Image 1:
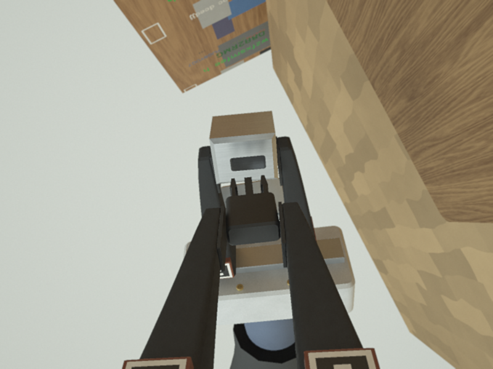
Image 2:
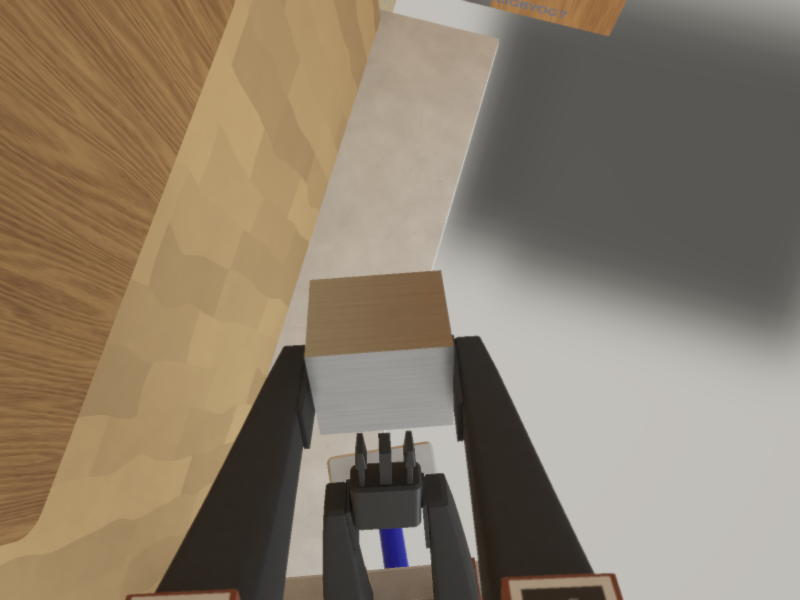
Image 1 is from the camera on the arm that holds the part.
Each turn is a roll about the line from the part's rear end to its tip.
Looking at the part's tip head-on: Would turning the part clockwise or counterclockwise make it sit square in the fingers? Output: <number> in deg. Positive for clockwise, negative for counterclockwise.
0.0
